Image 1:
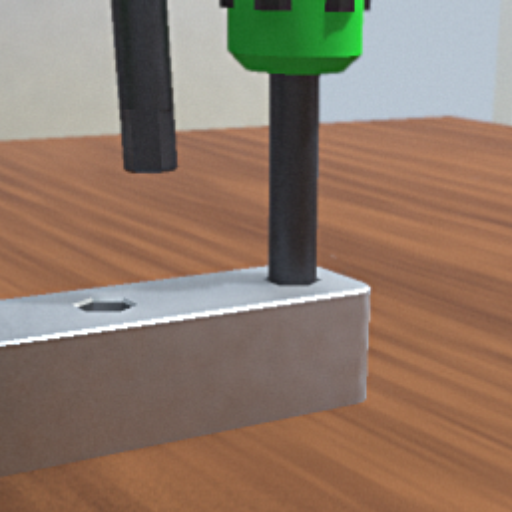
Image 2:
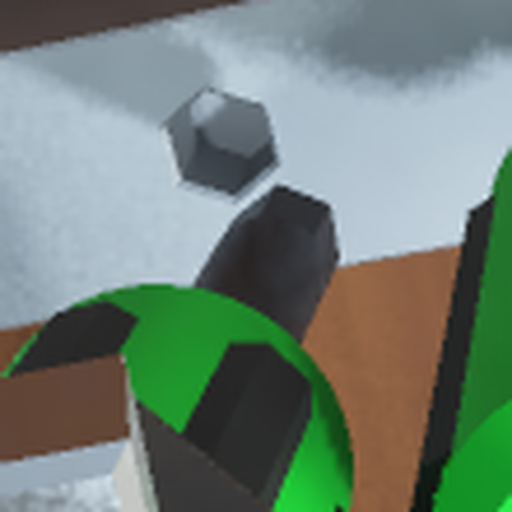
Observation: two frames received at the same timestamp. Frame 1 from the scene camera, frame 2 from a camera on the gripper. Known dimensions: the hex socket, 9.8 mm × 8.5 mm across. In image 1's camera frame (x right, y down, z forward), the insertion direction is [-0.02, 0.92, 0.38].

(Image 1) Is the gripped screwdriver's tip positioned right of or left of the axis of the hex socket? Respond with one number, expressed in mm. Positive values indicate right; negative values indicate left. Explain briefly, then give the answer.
Tip at (151, 171), hex socket at (105, 304)
Gap along the axis ≈ 21.7 mm
Pushed straight in, it lands at (155, 300)
Its miss has a component of 49.7 px right
Scale that way ≈ 5.96 px/mm
Offset = 49.7 / 5.96 = 8.3 mm
Final answer: 8.3
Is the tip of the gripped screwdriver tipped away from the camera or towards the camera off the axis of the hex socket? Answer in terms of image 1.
Towards
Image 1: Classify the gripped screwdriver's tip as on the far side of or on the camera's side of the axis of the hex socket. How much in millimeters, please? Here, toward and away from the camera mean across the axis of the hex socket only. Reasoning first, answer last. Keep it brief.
Image 1: tip at (151, 171), hex socket at (105, 304)
Image 2: tip at (288, 235), hex socket at (219, 146)
Let g be the gap along the axis, d the offset away from image 1's camera, and s the offset to the right in image 1
s ≈ 8.3 mm
In image 1 it looks 21.5 mm out along the axis: 0.97 g + 0.25 d = 21.5
In image 2 it looks 4.3 mm out along the axis: 0.36 g - 0.92 d - 0.18 s = 4.3
Solving: g = 21.6 mm, d = 2.2 mm
Final answer: Far side, 2.2 mm
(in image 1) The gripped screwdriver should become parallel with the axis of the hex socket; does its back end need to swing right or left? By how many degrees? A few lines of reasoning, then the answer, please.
Tip at (151, 171)
20 mm back along its center line: (141, 43)
If it were straight, that would be at (147, 43)
The difference has a component of 5.1 px left
At about 6.35 px/mm, that's 5.1 / 6.35 = 0.8 mm
Its back end leans asin(0.8 / 20) = 2° that way, so its tip points right
Final answer: Right, 2°
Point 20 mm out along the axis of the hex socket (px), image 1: (99, 184)
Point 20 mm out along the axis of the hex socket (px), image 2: (183, 228)
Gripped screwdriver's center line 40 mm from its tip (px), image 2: (198, 406)
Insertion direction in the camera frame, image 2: [0.21, -0.35, 0.91]
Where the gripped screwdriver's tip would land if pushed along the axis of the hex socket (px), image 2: (320, 144)
